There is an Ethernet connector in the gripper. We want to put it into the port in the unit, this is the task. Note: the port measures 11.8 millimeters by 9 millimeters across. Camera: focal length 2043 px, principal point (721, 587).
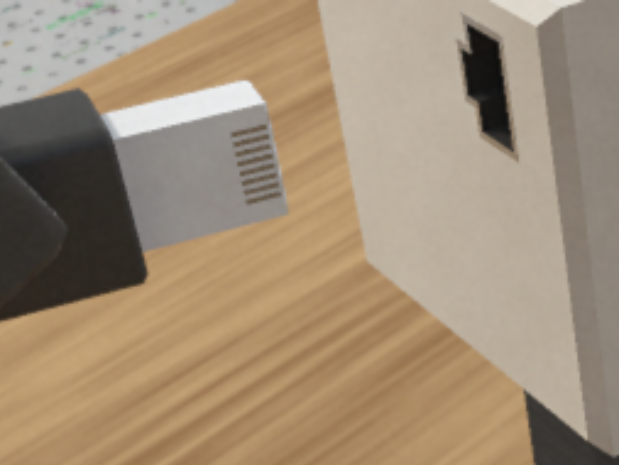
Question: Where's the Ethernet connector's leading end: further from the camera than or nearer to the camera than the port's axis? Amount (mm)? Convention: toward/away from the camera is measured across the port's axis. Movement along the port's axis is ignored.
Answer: 1.8 mm further
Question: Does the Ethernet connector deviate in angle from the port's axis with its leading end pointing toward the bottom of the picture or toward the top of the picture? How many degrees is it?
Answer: 3.2 degrees down
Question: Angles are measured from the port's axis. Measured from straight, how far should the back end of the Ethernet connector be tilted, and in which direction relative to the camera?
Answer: 7.4°, toward the camera
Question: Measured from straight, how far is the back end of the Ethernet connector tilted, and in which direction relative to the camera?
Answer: 7.4°, away from the camera
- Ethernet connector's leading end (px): (269, 147)
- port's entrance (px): (490, 88)
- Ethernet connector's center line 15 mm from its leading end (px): (117, 184)
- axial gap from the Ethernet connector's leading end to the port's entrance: 23.5 mm
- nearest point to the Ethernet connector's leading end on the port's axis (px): (278, 154)
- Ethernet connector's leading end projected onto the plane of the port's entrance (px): (481, 81)
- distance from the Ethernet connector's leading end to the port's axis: 2.0 mm
